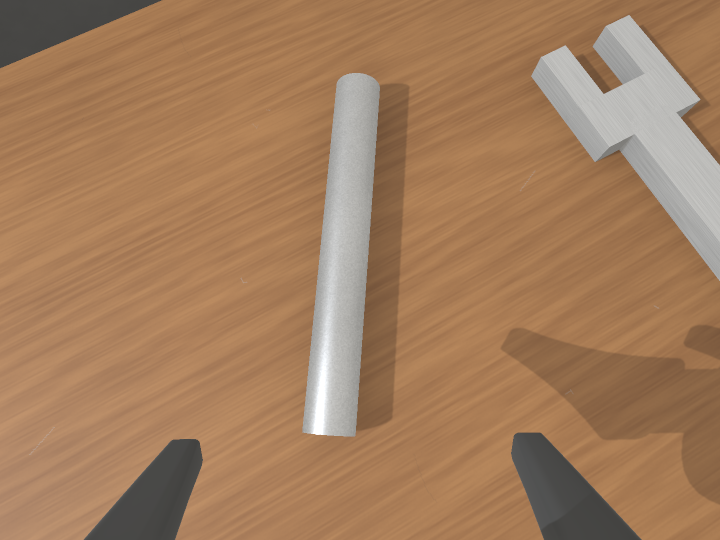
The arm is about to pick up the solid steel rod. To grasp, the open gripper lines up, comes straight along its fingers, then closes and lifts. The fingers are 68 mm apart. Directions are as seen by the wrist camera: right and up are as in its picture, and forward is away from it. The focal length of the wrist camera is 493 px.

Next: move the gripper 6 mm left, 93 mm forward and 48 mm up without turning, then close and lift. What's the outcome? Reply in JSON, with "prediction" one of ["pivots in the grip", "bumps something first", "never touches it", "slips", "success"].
{"prediction": "slips"}

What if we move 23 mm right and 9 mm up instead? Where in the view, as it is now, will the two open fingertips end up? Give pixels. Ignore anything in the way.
(307, 410) and (618, 404)

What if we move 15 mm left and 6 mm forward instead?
(145, 441) and (440, 435)
